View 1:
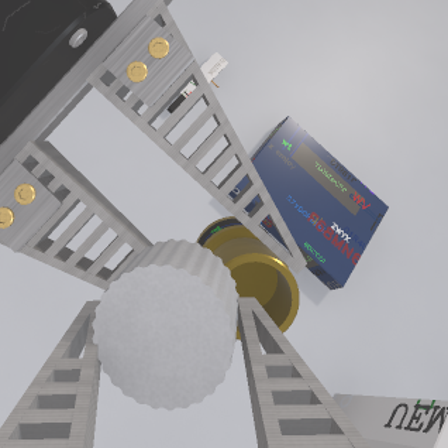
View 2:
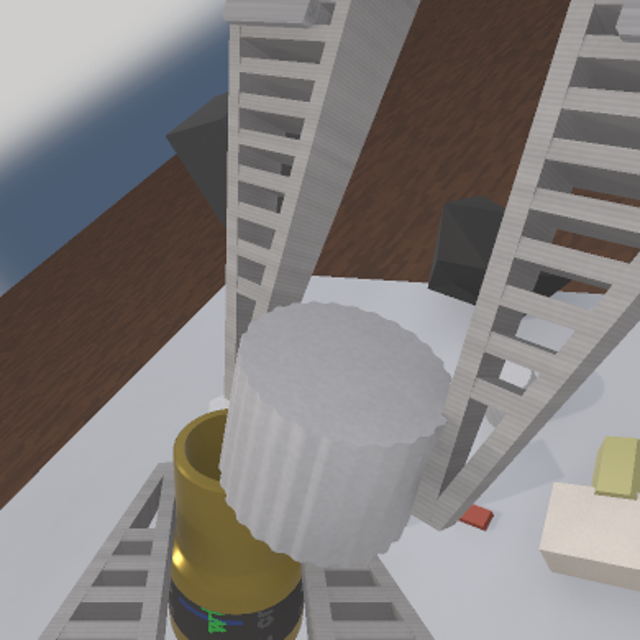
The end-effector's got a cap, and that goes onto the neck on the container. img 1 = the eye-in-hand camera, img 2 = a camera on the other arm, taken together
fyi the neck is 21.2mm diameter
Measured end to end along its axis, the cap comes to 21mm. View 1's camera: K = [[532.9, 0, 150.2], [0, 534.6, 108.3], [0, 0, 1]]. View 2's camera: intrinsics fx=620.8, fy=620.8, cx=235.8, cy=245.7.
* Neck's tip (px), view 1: (255, 298)
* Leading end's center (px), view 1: (178, 299)
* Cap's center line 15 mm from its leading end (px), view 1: (166, 324)
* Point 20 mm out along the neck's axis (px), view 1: (272, 332)
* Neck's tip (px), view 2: (236, 445)
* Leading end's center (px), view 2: (314, 477)
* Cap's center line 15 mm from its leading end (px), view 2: (335, 398)
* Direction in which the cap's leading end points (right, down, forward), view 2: [-0.13, 0.87, 0.48]
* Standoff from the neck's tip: 7 mm
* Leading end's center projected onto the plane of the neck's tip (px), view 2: (312, 513)
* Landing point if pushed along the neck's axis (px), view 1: (177, 290)
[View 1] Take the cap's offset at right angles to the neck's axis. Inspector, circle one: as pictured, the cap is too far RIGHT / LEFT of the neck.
Left
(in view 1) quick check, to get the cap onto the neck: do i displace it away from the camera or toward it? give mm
away from the camera, 7 mm
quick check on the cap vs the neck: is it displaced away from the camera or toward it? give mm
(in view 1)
toward the camera, 7 mm
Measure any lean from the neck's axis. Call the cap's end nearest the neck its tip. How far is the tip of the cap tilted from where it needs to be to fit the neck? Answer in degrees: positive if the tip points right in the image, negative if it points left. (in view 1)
+10°
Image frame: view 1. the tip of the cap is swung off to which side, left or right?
right
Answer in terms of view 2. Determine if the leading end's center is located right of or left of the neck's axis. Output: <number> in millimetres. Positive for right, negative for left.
12
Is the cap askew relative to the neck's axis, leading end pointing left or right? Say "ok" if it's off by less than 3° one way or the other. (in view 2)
Left
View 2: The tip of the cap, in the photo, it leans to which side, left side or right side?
left
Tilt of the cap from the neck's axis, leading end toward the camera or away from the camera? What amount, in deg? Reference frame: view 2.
7° away
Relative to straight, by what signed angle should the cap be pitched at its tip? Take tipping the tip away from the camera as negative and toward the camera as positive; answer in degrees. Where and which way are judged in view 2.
+7°
